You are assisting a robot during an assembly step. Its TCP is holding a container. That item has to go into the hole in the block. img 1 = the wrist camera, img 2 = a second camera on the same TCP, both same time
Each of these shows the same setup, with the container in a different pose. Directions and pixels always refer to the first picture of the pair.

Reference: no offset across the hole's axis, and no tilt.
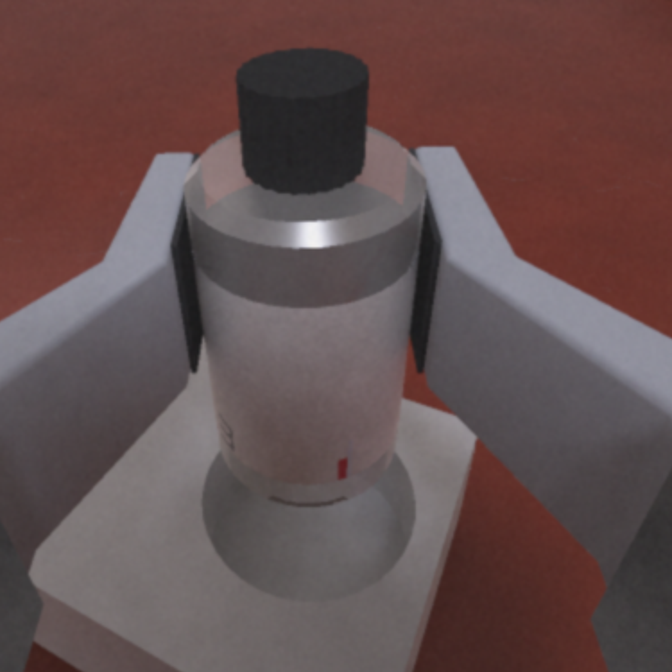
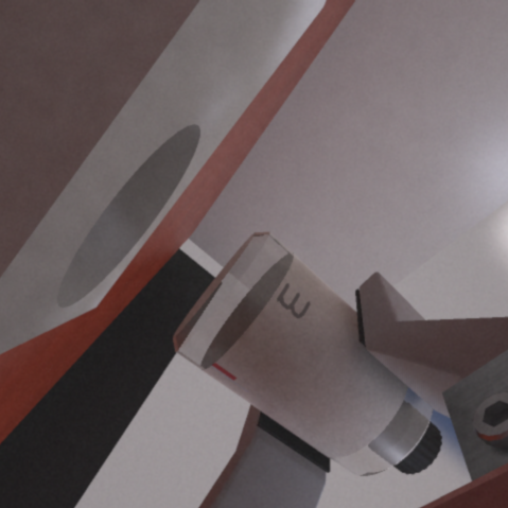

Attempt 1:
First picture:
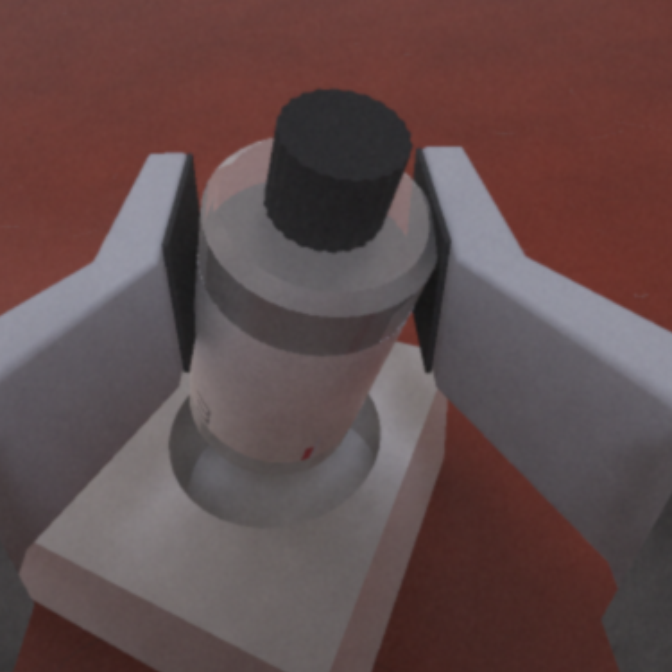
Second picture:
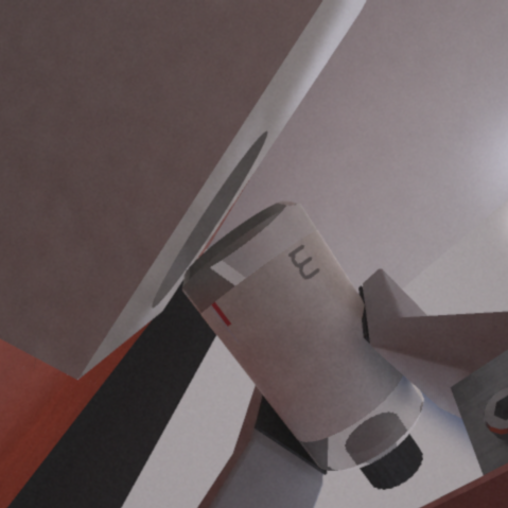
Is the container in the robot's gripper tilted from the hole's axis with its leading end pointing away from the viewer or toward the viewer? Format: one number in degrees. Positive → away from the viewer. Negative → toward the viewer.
16
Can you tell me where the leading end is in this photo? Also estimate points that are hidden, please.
[270, 399]
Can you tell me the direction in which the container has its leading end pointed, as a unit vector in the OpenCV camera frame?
[-0.11, 0.62, 0.78]
